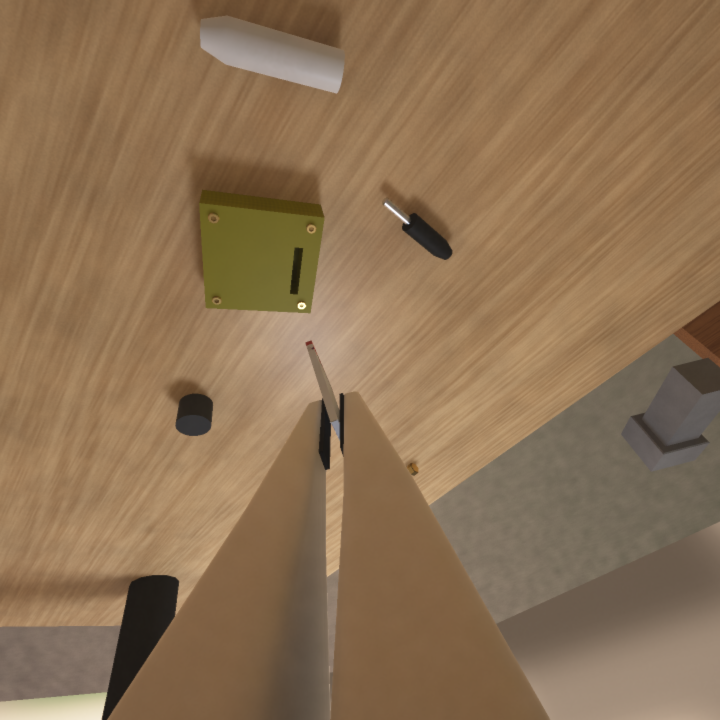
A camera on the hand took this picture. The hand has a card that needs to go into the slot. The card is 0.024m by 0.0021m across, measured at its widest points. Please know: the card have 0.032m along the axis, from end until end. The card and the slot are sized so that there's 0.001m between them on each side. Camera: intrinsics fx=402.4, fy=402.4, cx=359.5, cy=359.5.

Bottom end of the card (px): (318, 364)
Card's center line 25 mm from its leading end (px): (338, 423)
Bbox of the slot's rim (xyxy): [289, 247, 303, 294]
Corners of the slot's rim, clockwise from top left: (294, 247), (303, 248), (297, 294), (289, 294)
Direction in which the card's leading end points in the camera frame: [-0.30, -0.68, 0.66]
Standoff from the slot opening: 0.077 m
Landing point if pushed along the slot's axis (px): (299, 252)

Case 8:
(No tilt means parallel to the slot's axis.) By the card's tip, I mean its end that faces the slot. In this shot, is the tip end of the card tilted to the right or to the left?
It's tilted to the left.

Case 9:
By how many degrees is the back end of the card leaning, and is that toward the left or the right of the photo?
6°, toward the right.

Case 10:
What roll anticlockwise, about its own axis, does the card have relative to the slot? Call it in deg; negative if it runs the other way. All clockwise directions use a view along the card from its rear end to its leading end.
24

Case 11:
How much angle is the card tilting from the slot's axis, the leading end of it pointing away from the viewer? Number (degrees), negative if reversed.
-2

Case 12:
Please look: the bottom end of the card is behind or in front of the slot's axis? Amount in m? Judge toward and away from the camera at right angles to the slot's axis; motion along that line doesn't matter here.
In front, 0.010 m

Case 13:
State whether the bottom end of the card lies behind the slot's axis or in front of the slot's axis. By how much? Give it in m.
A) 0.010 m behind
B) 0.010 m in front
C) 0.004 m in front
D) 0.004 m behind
B
